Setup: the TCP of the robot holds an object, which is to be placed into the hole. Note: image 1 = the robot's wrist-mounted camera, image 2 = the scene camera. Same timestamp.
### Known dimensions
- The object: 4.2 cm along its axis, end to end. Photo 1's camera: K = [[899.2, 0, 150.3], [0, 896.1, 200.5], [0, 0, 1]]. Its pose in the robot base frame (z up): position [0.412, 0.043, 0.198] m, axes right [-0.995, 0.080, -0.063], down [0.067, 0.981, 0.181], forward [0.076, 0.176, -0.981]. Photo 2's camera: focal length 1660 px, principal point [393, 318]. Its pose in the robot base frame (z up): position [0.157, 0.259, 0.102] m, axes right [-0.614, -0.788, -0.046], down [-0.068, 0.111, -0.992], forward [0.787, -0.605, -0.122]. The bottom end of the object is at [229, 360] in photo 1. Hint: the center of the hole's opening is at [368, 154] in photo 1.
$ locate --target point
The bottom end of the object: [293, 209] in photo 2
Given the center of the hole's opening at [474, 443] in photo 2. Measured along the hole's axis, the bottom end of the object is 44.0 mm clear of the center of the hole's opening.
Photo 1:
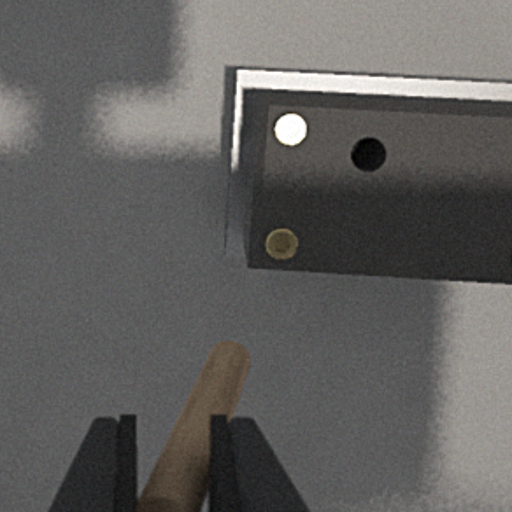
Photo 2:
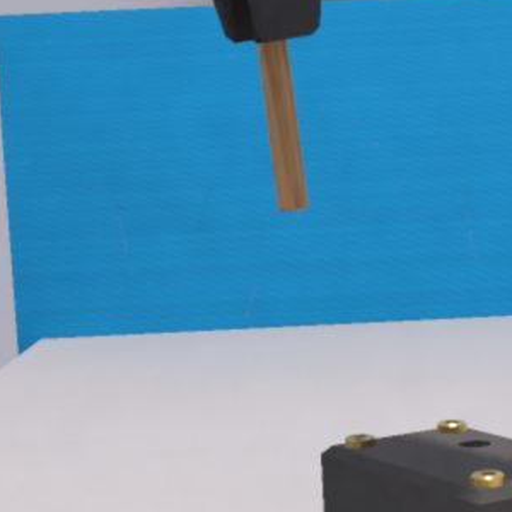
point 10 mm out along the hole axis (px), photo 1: [379, 162]
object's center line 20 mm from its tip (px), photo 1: [203, 423]
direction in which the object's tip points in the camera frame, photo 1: [0.22, -0.17, 0.96]
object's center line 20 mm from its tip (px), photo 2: [280, 103]
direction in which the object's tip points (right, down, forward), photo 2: [0.13, 0.99, -0.02]
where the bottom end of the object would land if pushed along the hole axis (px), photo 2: [306, 442]
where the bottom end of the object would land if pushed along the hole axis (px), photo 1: [223, 273]
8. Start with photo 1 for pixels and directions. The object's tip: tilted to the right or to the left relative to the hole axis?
right
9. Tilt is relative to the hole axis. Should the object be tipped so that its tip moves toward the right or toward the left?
Its tip should move toward the left.
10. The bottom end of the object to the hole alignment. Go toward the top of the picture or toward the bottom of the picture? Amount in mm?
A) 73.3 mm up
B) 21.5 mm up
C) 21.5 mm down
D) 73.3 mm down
B
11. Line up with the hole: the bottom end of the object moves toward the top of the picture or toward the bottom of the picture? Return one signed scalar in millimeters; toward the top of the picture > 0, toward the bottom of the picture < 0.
21.5
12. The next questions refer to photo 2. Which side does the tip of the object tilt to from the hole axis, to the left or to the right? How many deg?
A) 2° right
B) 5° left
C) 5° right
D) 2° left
C
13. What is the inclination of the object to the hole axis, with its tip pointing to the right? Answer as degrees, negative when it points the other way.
5
